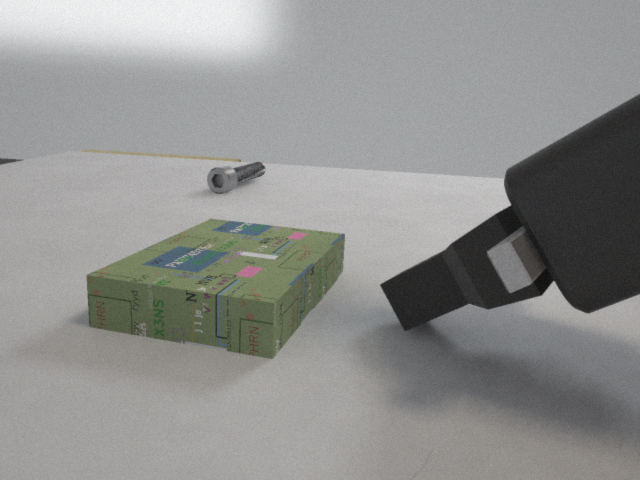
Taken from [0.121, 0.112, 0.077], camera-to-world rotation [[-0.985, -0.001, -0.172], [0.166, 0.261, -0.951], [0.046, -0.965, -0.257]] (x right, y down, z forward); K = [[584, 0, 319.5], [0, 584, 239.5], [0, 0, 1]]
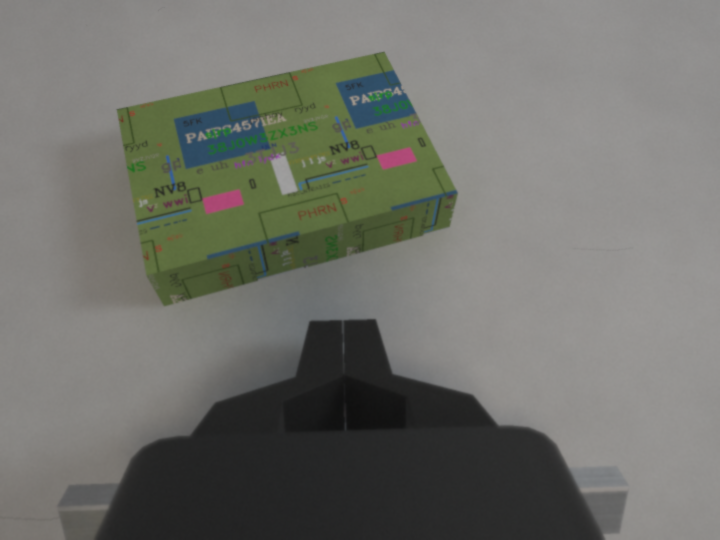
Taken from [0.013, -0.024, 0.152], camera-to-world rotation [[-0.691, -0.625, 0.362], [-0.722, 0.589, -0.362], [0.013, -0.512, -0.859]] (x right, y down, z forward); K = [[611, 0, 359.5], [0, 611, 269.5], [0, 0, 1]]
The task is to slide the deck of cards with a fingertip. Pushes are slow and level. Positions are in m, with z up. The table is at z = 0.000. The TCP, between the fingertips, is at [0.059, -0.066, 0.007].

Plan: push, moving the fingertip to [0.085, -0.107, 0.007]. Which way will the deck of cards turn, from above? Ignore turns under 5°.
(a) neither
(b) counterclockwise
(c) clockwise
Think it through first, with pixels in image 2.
The push goes from [343, 350] to [386, 201].
In image 2, it goes mostly up.
The center of mass is at [283, 168].
The push's line passes right of the center of mass.
Pushing up, right of the center of mass, turns it counterclockwise.
Answer: b
